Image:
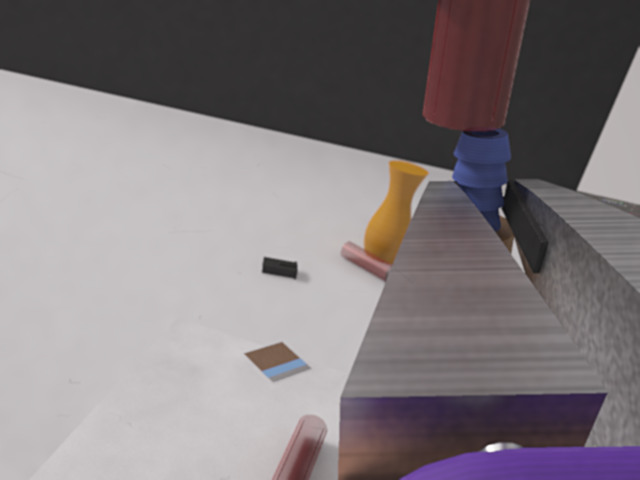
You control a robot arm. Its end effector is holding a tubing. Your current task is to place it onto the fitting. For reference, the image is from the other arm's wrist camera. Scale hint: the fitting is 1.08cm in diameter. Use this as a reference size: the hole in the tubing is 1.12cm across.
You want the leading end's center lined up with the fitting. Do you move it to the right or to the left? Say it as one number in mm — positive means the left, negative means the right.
-4

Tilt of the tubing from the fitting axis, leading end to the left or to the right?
left

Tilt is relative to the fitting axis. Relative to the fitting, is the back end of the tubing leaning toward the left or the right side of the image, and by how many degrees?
Toward the right side, 4 degrees
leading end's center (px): (462, 119)
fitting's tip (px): (484, 132)
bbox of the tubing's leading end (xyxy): [422, 108, 503, 132]
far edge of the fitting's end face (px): (485, 126)
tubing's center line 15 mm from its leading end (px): (476, 37)
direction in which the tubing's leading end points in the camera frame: [-0.05, 0.88, 0.48]
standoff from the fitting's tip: 2 mm
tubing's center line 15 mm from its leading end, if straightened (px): (471, 37)
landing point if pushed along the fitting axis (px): (461, 131)
